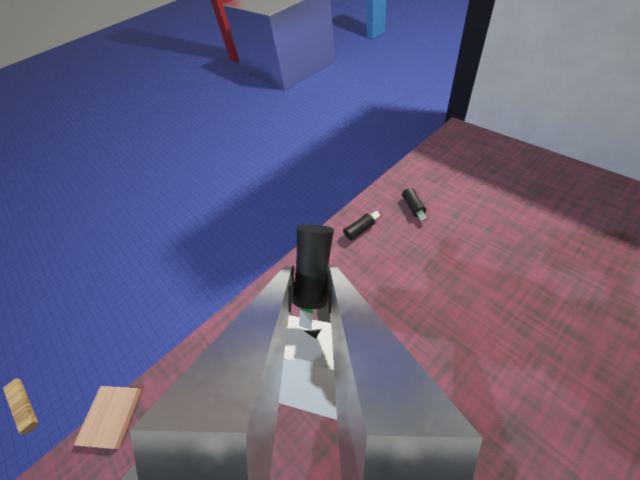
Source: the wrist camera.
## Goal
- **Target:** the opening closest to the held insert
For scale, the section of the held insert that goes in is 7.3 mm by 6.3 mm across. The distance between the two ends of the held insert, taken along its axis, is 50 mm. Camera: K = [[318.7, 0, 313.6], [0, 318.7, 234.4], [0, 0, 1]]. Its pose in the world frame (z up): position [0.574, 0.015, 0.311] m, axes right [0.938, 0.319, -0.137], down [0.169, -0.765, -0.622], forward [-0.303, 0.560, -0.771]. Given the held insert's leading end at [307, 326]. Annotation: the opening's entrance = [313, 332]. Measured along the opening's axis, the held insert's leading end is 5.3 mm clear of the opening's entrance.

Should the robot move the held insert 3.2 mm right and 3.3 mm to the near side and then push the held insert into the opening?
Not yet. That move goes the wrong way. Swing the held insert's rear end 4 degrees left, pivoting on its tip. Turn it 20 degrees clockwise, as seen from its rear end. Move the held insert 3.2 mm right and 3.3 mm to the far side. Then guide it straight in.
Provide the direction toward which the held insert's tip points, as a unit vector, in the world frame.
[0.02, -0.63, -0.78]
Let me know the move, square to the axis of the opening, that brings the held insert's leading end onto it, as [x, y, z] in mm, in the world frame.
[1.8, 3.5, -2.4]
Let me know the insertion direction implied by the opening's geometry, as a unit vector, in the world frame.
[0.08, -0.60, -0.79]
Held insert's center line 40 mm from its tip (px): [313, 249]
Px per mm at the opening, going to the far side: 1.1
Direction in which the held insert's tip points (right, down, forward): [-0.08, 0.97, 0.24]
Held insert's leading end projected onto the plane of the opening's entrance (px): [307, 336]
